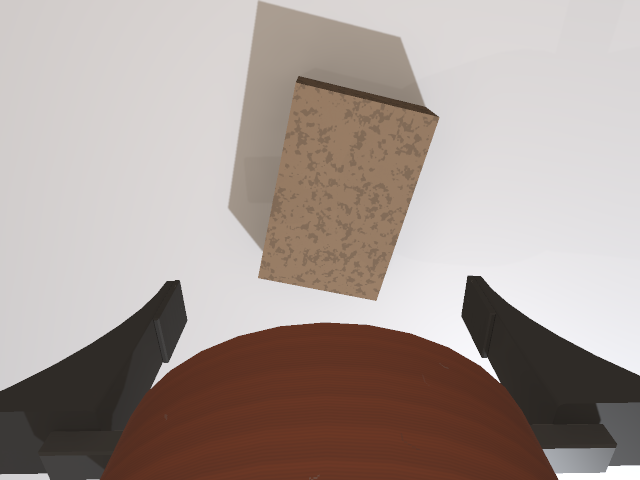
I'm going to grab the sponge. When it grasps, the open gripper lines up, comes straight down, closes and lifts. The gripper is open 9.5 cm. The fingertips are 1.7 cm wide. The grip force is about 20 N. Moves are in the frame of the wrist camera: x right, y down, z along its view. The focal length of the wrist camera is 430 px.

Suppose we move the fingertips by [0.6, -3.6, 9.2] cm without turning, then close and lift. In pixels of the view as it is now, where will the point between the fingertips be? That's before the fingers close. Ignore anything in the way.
[332, 211]

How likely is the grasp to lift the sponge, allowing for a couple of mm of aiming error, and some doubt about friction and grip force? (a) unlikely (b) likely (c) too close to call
b
